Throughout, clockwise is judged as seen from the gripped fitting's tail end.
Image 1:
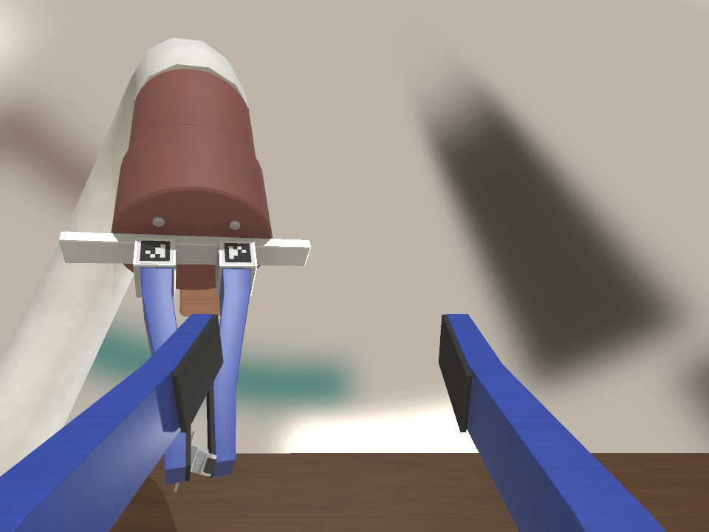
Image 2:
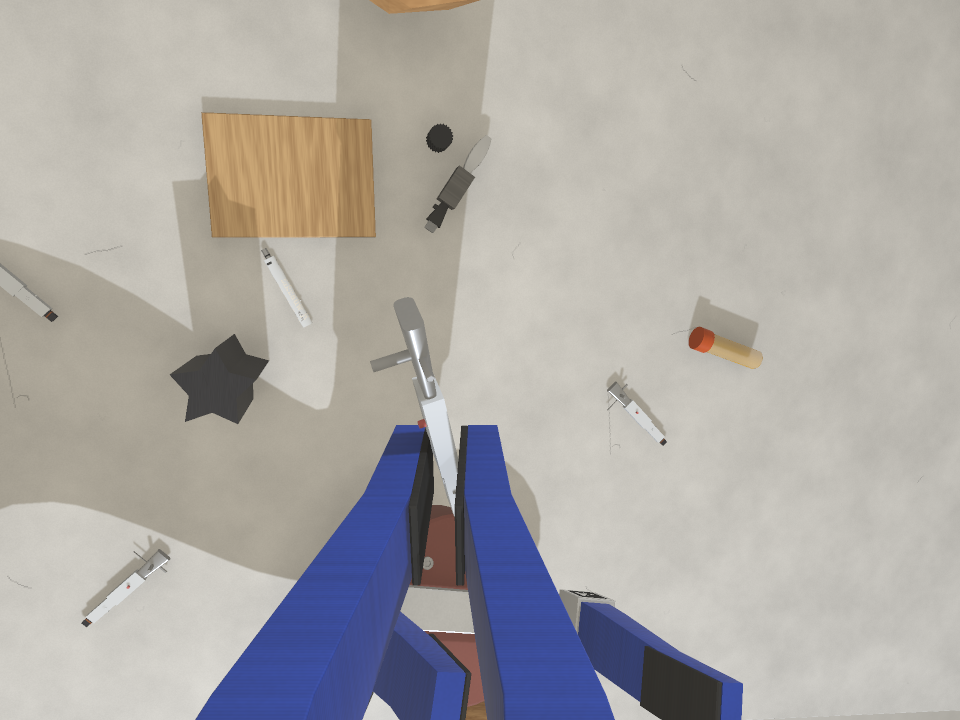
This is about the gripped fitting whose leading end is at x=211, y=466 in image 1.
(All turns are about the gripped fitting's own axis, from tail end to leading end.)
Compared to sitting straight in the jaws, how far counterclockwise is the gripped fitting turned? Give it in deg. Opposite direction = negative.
19
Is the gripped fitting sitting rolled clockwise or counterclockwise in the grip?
Counterclockwise
